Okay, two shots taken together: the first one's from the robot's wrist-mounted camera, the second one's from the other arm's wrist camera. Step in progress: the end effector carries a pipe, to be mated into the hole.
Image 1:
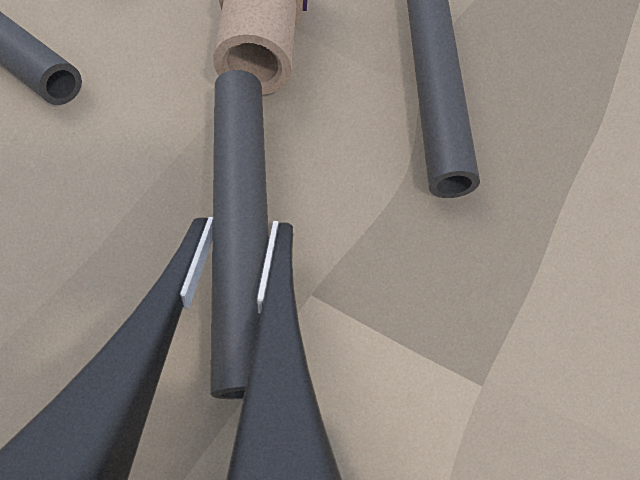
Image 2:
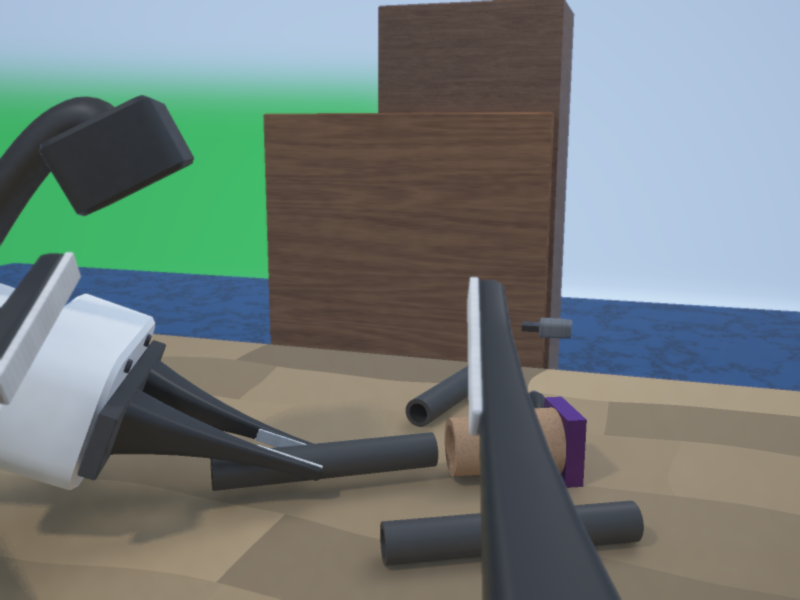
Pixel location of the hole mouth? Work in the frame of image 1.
[252, 66]
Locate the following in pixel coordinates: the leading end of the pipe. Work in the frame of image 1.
[238, 87]
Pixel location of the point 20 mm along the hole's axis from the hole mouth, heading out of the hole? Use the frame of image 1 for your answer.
[245, 120]
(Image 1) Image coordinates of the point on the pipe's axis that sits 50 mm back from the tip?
[240, 241]
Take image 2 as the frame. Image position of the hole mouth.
[450, 447]
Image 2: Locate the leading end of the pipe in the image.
[433, 449]
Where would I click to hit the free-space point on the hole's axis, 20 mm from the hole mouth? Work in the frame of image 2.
[400, 449]
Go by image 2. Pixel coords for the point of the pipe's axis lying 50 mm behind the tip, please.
[307, 462]
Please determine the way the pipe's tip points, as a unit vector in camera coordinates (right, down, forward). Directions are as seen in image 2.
[0.96, -0.05, 0.26]
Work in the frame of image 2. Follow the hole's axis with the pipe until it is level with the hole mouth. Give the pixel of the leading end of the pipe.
[448, 448]
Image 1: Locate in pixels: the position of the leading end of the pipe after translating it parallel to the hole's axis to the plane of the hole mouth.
[240, 72]
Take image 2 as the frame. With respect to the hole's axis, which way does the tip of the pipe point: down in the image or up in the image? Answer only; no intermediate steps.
up
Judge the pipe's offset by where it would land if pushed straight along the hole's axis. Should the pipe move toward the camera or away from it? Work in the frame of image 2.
toward
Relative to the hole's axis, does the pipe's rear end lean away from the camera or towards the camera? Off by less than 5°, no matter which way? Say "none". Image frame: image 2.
towards
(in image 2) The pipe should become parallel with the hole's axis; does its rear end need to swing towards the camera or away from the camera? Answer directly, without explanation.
away
